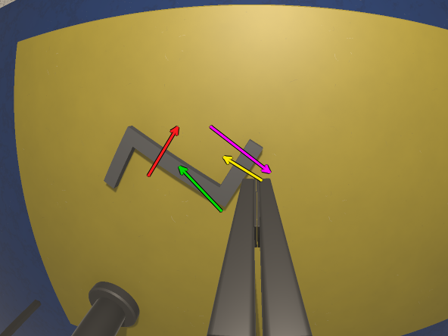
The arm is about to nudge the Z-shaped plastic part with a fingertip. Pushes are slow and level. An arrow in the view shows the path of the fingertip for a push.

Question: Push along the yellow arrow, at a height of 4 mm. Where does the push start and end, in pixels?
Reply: From [261, 180] to [224, 157]

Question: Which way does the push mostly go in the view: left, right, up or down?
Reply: left

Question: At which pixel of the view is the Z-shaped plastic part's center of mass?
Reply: [175, 165]

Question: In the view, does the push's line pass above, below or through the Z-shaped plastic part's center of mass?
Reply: Above it

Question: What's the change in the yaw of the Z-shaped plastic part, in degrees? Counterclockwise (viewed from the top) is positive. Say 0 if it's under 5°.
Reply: 10
